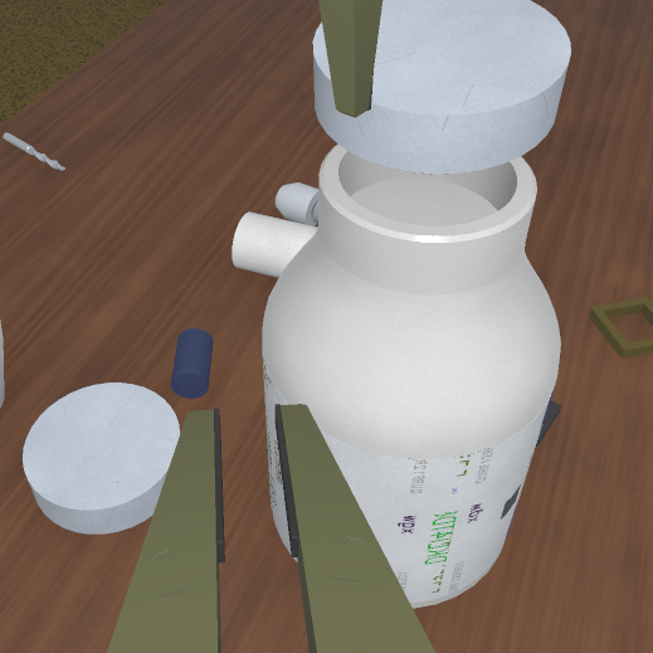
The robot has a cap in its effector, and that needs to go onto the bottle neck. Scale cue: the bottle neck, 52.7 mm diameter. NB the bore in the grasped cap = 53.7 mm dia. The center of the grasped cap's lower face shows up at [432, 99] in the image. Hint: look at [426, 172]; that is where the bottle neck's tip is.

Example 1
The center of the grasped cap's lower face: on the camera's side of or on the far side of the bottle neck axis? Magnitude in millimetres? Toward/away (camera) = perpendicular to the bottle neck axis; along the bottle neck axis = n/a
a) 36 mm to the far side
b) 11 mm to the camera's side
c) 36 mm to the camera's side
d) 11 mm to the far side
d

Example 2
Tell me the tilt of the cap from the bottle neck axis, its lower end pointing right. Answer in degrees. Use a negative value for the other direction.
1

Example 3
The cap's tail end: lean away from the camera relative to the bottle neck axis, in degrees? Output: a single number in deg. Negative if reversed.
-6

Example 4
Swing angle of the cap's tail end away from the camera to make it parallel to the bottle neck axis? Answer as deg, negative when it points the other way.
6

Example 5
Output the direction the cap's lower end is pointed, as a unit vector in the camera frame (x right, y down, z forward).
[0.07, 0.67, 0.73]

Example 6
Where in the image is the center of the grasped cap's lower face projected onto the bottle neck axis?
[432, 121]

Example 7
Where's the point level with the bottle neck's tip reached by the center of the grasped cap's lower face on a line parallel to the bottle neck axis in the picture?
[426, 149]

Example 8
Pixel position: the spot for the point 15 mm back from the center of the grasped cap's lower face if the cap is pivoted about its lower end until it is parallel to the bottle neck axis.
[439, 40]

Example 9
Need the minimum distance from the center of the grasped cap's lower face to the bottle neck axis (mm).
11 mm
